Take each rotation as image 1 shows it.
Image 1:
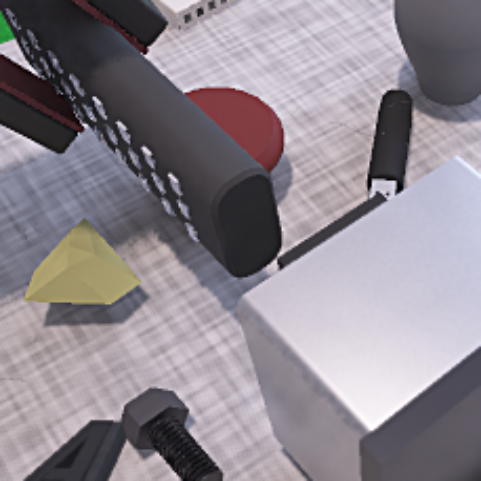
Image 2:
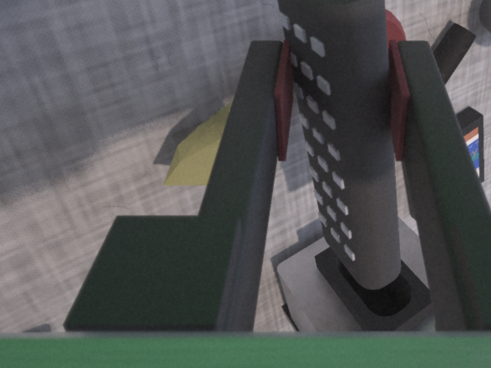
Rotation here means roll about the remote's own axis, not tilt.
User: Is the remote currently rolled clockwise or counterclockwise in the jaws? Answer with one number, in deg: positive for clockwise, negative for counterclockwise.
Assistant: 31.8

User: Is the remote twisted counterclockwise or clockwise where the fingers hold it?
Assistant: Clockwise

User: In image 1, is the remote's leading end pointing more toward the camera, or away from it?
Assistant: Toward
